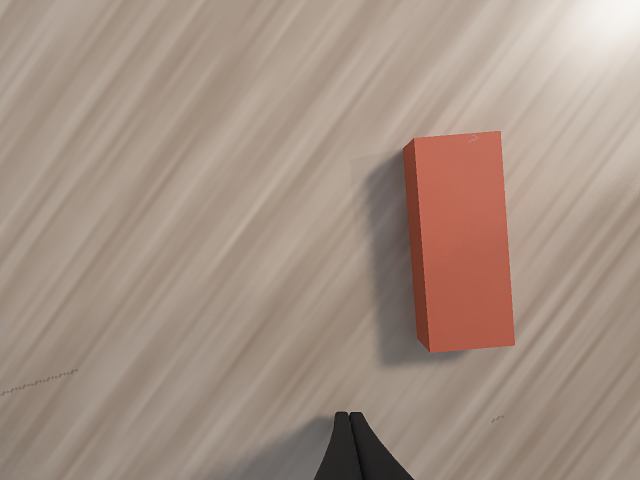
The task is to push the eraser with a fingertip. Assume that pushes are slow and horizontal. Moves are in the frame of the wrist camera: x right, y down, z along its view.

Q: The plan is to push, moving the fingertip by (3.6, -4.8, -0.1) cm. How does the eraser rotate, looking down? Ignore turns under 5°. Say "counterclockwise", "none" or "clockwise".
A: counterclockwise
